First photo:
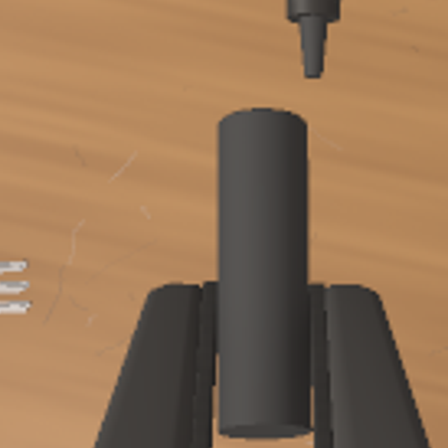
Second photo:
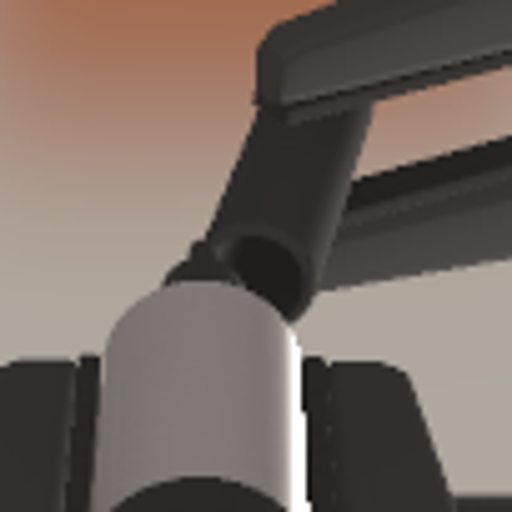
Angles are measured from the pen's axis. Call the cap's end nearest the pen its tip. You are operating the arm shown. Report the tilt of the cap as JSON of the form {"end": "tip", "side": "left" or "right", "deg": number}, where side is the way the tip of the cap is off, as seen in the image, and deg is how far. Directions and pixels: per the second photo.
{"end": "tip", "side": "left", "deg": 10.9}
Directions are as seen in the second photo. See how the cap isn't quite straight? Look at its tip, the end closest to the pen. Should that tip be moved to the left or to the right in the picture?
Right
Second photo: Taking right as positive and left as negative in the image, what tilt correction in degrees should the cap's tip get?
10.9°
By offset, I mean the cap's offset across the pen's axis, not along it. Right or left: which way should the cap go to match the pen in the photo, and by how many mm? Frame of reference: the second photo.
Left, 3.9 mm
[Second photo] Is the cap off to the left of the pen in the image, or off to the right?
It's off to the right.
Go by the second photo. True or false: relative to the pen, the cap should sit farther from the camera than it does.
False
